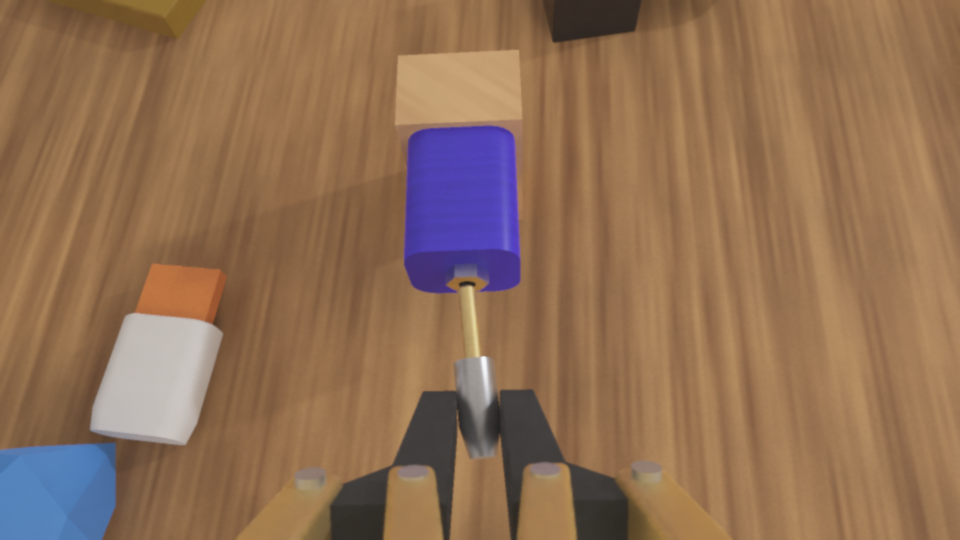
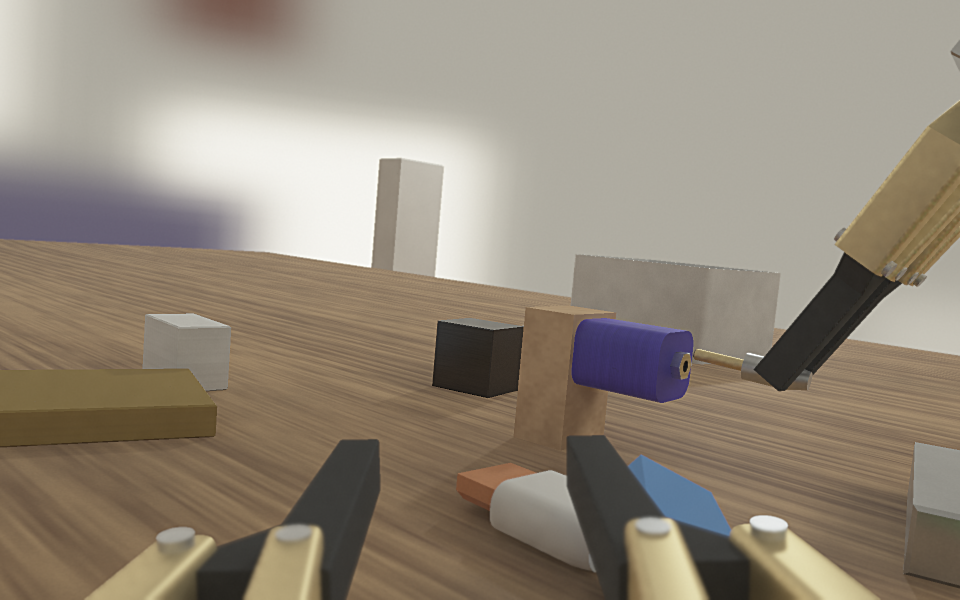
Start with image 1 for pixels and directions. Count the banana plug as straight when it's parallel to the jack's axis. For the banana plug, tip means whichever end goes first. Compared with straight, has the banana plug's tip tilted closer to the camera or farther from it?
Closer to the camera.
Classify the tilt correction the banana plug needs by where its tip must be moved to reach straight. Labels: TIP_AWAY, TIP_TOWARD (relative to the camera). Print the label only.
TIP_AWAY
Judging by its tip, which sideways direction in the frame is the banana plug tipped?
Left
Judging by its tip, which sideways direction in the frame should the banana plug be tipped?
Right
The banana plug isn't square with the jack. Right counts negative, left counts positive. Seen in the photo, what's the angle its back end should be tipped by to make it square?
4.9°
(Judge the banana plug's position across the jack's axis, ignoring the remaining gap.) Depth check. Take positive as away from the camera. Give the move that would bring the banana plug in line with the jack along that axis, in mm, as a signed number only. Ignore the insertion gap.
+5
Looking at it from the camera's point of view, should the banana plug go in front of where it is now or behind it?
behind
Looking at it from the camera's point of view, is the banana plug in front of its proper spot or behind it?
front
